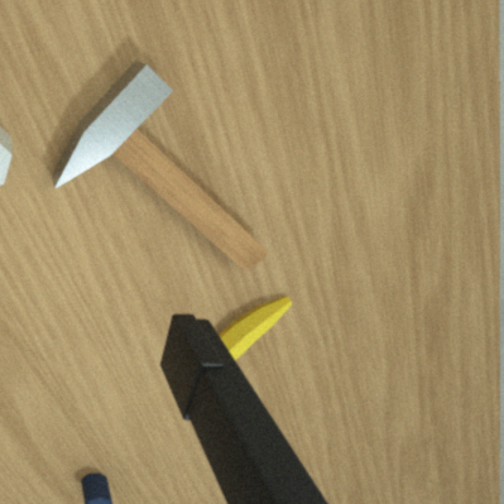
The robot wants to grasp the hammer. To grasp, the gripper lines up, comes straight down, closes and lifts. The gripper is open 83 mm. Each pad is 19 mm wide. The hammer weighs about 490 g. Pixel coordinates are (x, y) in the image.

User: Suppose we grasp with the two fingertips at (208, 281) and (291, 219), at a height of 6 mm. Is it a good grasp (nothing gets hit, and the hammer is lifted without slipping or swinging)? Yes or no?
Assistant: No
